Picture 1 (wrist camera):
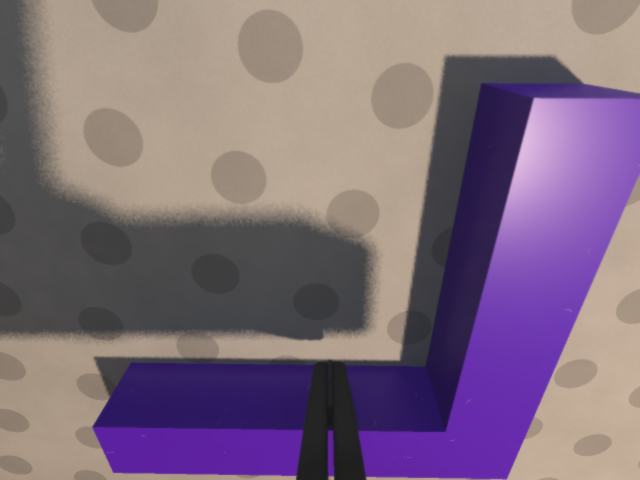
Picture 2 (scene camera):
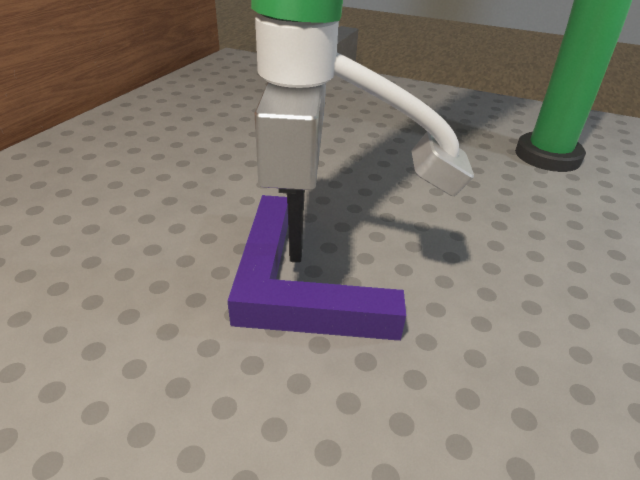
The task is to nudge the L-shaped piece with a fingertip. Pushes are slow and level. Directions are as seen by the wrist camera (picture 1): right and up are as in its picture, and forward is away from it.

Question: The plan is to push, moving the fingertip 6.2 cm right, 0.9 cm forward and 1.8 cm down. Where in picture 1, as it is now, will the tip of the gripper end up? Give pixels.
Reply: [485, 407]

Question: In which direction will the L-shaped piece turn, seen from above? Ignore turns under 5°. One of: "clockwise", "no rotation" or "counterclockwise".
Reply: no rotation

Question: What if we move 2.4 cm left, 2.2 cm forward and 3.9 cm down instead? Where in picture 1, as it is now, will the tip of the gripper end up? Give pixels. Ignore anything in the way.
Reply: [272, 440]

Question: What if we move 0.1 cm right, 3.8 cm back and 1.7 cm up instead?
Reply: [338, 356]
